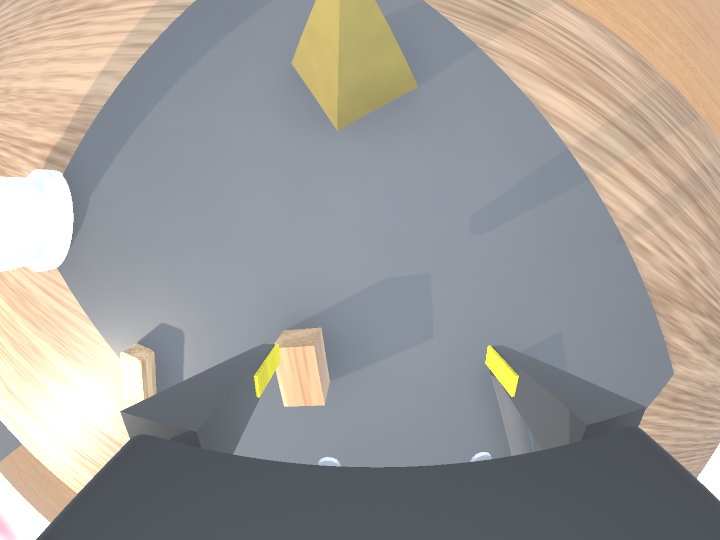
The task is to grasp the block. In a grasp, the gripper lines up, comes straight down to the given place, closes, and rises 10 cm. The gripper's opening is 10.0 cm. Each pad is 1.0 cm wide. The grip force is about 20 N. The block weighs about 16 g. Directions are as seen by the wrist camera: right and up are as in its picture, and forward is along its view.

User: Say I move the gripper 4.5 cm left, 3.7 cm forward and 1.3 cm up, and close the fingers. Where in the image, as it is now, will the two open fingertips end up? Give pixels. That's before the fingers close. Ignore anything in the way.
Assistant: (225, 313) and (389, 318)

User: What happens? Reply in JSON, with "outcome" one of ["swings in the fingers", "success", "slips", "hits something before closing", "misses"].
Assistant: {"outcome": "misses"}

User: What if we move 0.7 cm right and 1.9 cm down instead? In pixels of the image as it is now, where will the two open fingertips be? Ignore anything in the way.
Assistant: (295, 390) and (495, 389)

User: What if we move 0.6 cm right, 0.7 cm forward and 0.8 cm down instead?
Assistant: (294, 365) and (490, 365)
